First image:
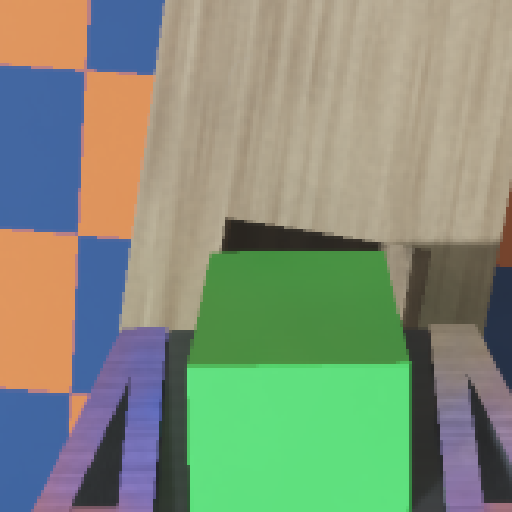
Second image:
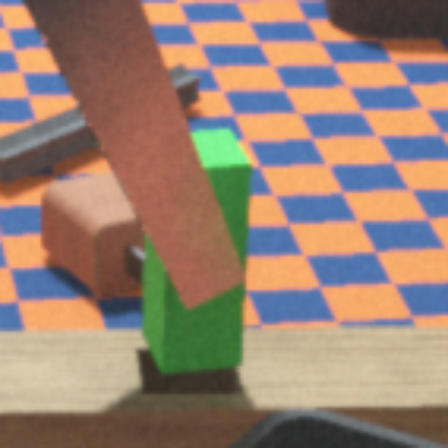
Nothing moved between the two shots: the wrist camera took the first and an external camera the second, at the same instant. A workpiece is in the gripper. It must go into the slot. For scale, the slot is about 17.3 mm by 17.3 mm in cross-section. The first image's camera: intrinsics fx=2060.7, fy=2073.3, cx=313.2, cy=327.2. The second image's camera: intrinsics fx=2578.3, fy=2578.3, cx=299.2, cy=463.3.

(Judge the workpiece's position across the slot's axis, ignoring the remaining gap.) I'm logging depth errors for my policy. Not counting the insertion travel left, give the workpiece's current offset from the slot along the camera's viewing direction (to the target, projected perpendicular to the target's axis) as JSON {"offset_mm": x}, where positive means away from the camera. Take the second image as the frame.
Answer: {"offset_mm": 1.2}

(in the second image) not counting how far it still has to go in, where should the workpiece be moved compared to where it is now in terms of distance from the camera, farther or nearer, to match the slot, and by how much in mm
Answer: nearer, 1.2 mm

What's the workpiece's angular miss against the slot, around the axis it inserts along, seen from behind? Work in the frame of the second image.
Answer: 10 degrees counterclockwise
